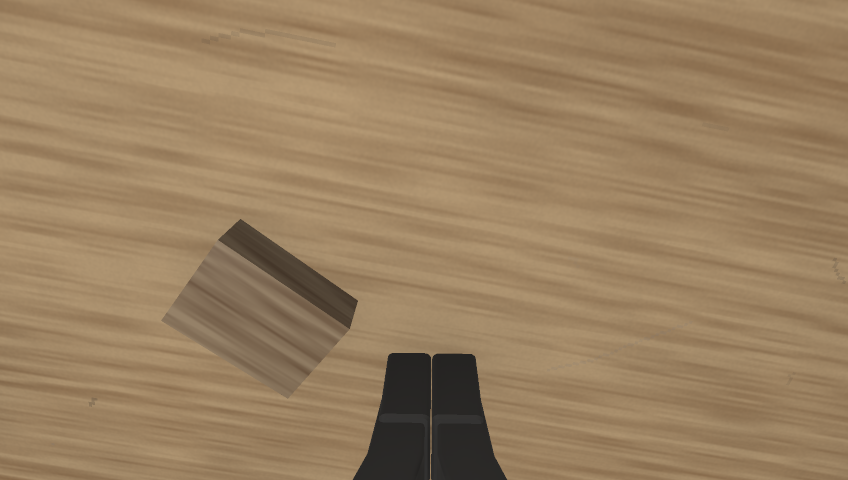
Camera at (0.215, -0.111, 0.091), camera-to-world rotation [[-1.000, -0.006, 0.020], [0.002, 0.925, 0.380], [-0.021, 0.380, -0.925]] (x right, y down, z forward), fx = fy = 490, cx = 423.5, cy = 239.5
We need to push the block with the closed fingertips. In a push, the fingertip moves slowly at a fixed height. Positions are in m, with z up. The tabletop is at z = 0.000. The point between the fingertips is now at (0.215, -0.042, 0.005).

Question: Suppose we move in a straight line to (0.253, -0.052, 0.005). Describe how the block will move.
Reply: It slides, and turns clockwise by about 40° (seen from above).
